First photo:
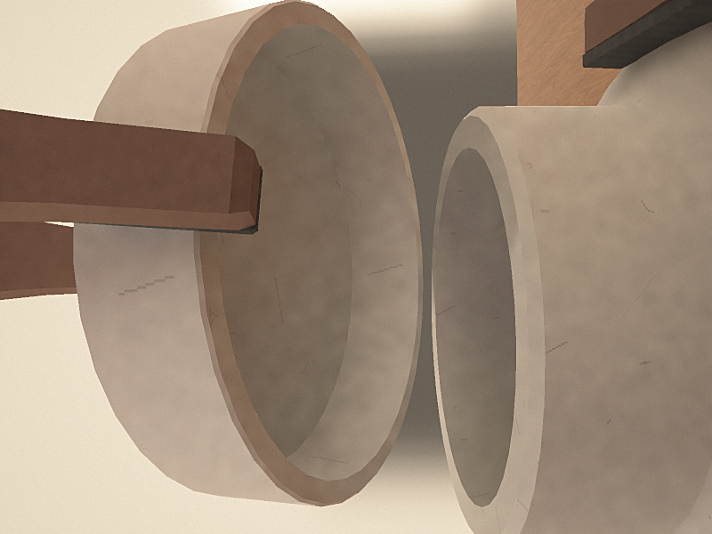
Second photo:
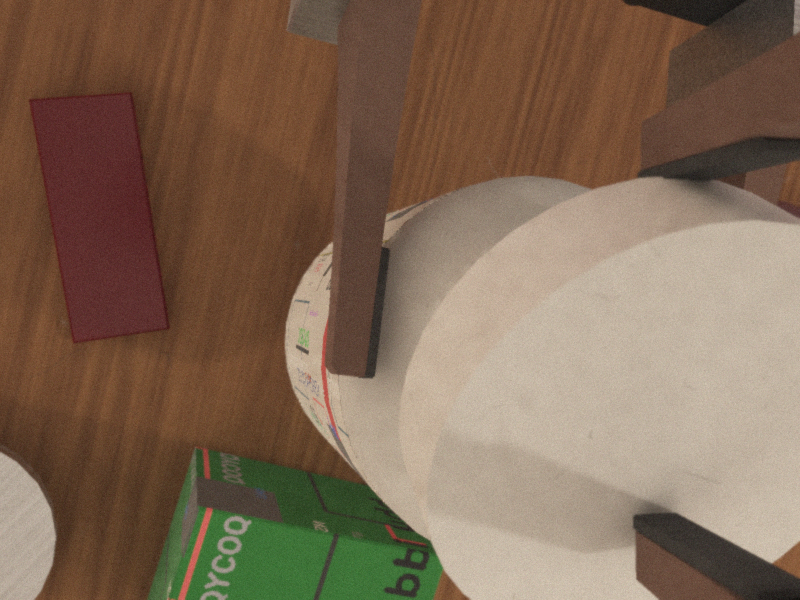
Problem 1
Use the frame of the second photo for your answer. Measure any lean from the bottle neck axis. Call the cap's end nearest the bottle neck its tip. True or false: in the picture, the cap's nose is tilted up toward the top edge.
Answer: True
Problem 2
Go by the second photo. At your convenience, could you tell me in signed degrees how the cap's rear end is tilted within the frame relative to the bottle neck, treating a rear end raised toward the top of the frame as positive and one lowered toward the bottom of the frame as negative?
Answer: -26°
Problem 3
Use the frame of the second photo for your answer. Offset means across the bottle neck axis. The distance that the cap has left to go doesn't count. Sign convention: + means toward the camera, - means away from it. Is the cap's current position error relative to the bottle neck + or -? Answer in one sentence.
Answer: The error is +.
